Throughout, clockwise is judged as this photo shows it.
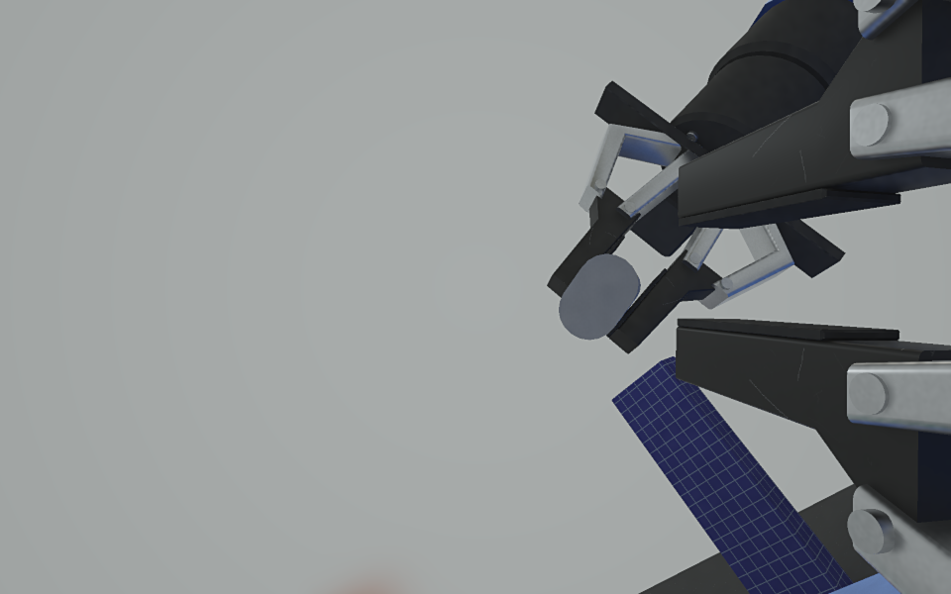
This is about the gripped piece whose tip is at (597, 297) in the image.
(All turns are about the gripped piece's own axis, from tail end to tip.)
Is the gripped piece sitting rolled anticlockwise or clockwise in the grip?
anticlockwise

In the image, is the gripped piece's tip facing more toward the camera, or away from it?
toward

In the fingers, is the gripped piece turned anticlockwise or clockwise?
anticlockwise
